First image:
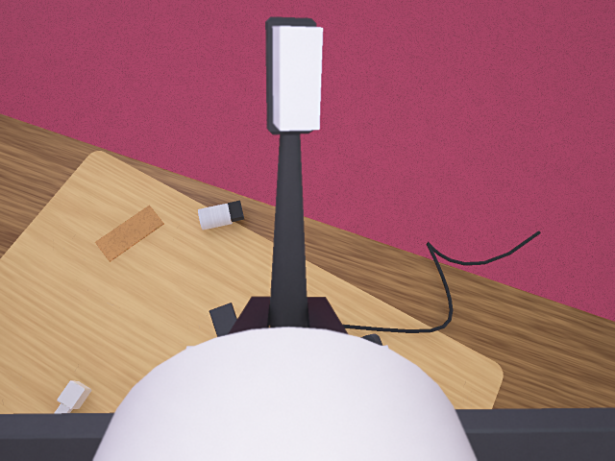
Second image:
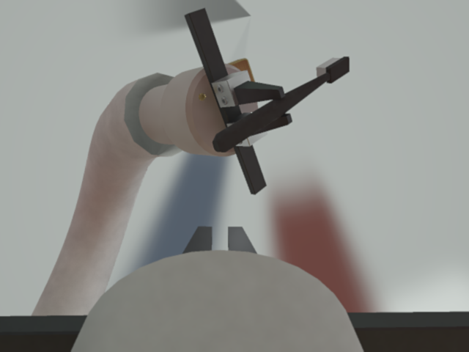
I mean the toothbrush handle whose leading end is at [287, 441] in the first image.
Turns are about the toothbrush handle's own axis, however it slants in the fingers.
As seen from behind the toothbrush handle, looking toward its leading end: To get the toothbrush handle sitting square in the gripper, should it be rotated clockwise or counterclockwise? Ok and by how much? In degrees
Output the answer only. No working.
clockwise, 12 degrees
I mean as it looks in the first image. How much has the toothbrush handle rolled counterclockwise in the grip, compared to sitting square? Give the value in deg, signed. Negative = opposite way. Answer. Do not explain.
12
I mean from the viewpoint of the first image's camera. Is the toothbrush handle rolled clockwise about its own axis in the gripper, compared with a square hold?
no
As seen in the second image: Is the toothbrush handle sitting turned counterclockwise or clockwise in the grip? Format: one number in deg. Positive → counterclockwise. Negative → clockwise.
-12
